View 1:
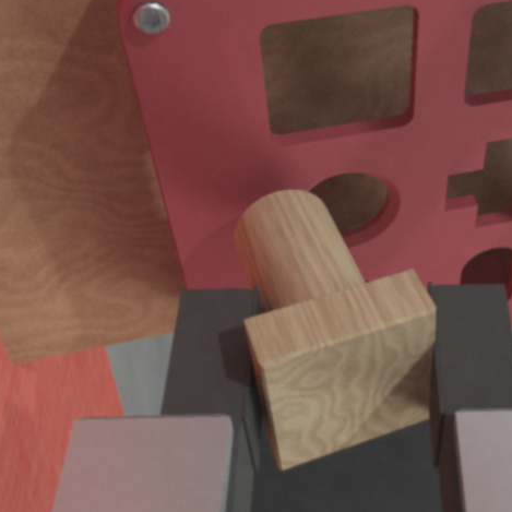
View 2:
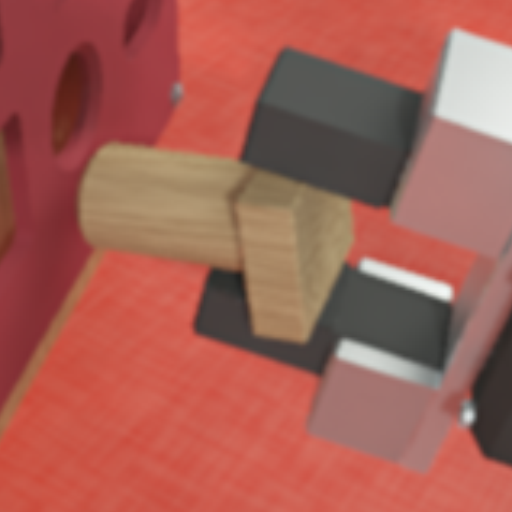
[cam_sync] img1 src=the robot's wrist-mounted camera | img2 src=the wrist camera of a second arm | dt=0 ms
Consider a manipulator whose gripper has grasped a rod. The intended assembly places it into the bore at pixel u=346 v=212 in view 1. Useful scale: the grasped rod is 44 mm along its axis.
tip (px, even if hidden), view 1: (279, 223)
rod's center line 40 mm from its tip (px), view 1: (346, 373)
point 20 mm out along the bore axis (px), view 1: (368, 285)
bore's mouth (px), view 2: (78, 106)
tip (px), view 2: (98, 194)
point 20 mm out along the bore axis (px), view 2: (184, 122)
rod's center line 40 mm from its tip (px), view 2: (302, 223)
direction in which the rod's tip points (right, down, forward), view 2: [-0.96, -0.11, 0.27]
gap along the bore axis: 5.1 mm
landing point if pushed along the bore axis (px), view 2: (71, 190)
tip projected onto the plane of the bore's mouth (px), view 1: (275, 204)

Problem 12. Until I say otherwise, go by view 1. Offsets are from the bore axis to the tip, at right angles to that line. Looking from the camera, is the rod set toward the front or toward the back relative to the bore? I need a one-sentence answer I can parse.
It is set toward the front.

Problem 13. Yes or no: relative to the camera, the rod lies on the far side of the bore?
No

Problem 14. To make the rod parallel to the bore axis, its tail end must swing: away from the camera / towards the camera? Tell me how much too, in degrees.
away, 6°

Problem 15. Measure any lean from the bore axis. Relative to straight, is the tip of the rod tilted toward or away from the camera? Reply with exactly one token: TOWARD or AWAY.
AWAY

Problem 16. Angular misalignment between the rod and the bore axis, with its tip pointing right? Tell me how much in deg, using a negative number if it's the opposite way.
-8

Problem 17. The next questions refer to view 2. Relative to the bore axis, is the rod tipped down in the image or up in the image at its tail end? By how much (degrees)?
up, 1°

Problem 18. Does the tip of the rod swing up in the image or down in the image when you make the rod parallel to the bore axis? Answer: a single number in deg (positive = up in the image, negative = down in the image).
1
